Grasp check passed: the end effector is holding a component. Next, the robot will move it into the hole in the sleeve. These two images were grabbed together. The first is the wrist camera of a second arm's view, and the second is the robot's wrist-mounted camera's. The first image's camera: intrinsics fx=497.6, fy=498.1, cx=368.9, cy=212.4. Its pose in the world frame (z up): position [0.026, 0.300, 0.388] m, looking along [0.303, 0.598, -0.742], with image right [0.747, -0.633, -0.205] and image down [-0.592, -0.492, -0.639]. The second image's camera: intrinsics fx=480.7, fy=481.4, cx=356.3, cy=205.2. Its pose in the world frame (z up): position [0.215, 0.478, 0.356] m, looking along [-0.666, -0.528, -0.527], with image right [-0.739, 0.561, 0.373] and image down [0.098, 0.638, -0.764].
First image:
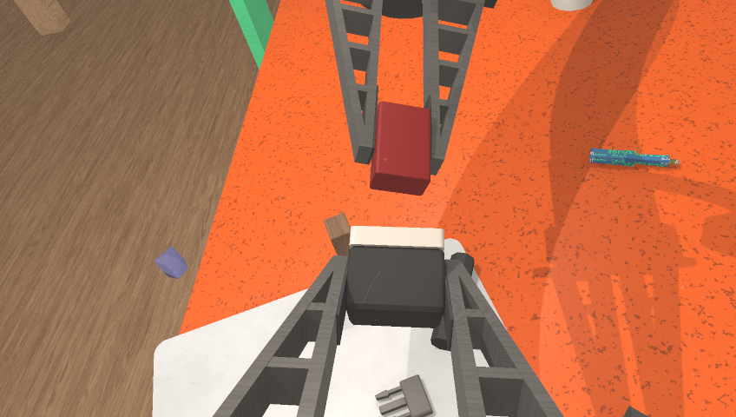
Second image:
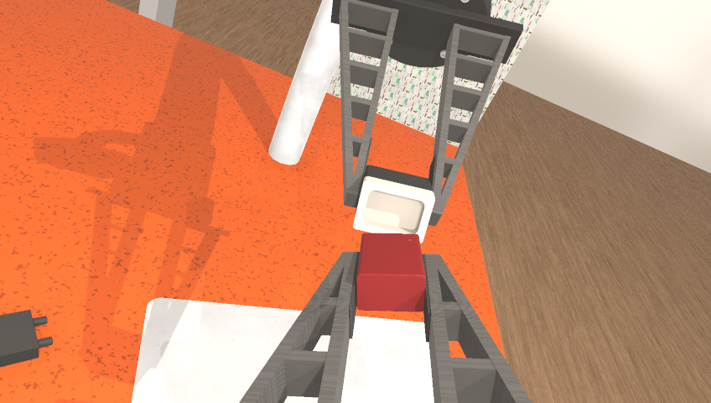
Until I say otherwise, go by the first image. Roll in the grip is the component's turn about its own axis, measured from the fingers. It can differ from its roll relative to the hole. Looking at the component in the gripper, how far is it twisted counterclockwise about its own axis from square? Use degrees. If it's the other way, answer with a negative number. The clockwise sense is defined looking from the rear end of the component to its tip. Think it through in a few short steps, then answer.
Across its tip, its midline runs from (372, 180) to (426, 188)
Square in the fingers, that would run from (372, 180) to (426, 188)
So it's rolled about 0°
So: 0
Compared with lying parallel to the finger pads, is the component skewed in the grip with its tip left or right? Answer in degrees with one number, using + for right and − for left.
1
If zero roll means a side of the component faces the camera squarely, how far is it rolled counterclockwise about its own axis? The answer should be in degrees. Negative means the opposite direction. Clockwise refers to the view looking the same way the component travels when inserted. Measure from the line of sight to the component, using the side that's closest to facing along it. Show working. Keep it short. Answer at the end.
Across its tip, its midline runs from (372, 180) to (426, 188)
Square to the camera, that would run from (371, 184) to (427, 185)
So it's rolled about 13° counterclockwise
So: 13
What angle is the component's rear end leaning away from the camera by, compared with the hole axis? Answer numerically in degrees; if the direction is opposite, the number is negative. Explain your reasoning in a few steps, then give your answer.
Tip at (399, 184)
30 mm back along its center line: (401, 117)
If it were straight, that would be at (401, 117)
The difference has a component of 0.0 px away from the camera
At about 1.61 px/mm, that's 0.0 / 1.61 = 0.0 mm
Its rear end leans asin(0.0 / 30) = 0° that way
So: 0
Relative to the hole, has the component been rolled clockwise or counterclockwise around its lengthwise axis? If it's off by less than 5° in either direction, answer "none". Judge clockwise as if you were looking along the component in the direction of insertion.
Counterclockwise
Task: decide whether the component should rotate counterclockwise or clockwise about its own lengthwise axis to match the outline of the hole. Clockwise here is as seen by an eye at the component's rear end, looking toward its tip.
Clockwise
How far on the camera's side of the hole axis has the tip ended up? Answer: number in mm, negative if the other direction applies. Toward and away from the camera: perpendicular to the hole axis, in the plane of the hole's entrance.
-5.2
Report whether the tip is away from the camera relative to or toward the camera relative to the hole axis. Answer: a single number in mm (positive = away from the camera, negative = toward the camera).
5.2
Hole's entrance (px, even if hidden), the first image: (396, 240)
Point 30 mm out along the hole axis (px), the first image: (399, 163)
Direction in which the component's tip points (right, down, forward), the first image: [-0.05, 0.89, -0.45]
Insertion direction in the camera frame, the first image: [-0.05, 0.89, -0.45]
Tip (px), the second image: (390, 249)
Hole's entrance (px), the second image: (393, 212)
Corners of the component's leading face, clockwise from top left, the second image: (361, 232), (419, 233), (417, 265), (361, 263)
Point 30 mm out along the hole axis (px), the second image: (394, 242)
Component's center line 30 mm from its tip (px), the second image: (390, 290)
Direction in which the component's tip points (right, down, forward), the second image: [0.06, -0.33, 0.94]
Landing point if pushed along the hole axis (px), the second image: (389, 224)
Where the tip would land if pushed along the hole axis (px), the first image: (397, 246)
